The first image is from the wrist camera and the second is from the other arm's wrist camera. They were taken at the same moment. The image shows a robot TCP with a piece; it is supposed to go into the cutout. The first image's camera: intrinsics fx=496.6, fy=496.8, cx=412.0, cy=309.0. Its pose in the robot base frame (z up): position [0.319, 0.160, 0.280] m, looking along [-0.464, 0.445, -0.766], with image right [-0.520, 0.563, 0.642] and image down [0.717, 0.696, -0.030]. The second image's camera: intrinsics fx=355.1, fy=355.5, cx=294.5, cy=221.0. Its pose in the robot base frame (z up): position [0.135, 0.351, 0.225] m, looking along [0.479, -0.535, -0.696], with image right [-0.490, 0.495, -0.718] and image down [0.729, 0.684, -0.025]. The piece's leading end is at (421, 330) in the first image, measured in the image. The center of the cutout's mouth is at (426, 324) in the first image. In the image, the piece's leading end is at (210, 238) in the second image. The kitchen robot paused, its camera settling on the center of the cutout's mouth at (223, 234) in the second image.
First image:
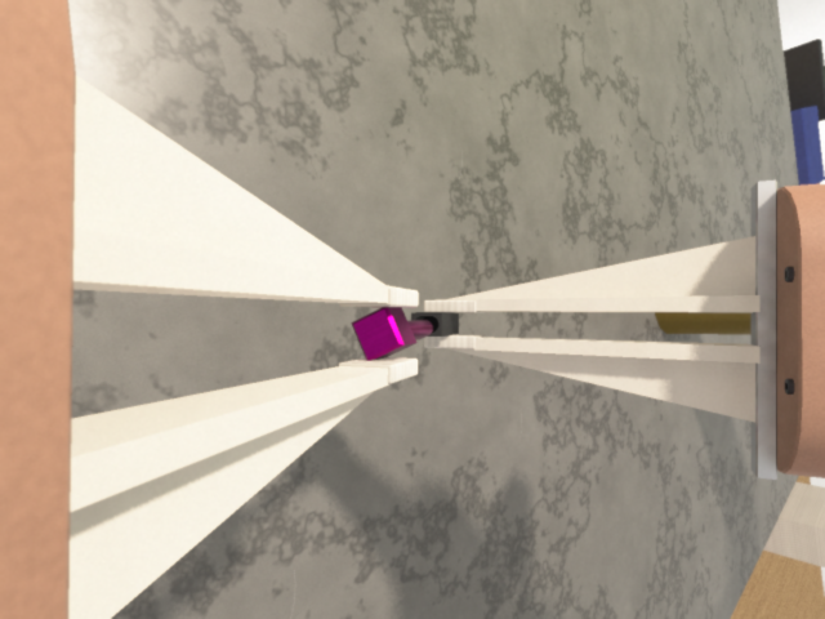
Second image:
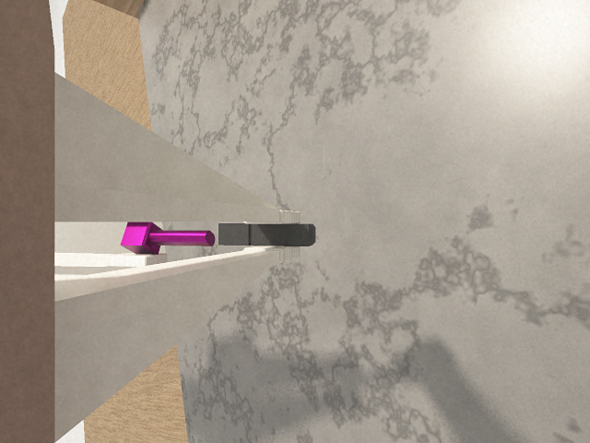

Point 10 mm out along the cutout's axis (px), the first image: (420, 324)
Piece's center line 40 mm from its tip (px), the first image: (379, 333)
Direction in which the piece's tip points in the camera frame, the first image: [0.33, 0.01, 0.94]
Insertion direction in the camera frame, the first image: [0.25, 0.02, 0.97]
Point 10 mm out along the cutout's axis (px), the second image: (202, 233)
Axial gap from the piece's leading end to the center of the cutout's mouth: 6 mm
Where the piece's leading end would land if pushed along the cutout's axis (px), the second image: (223, 238)
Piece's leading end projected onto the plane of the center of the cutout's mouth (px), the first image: (425, 329)
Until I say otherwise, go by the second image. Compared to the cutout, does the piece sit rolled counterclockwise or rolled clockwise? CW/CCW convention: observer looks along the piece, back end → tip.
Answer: Counterclockwise
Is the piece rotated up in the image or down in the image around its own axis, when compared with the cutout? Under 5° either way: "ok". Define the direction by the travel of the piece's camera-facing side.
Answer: Up
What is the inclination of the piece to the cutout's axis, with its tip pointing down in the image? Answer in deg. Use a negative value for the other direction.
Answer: 0
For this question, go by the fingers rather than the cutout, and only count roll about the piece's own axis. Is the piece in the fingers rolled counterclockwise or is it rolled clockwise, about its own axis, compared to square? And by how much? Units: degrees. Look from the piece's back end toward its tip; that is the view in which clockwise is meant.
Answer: Counterclockwise, 25°
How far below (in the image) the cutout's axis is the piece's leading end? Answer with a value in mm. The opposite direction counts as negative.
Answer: +2
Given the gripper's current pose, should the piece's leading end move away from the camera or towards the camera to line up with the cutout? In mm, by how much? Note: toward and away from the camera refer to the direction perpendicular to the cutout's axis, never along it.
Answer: Towards, 1 mm
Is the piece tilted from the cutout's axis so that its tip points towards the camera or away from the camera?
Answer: Towards
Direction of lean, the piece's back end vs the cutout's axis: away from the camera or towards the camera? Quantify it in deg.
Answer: Away, 5°
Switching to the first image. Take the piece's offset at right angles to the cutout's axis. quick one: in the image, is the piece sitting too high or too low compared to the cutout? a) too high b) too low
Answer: b
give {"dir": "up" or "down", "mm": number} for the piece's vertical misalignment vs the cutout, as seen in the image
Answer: {"dir": "down", "mm": 2}
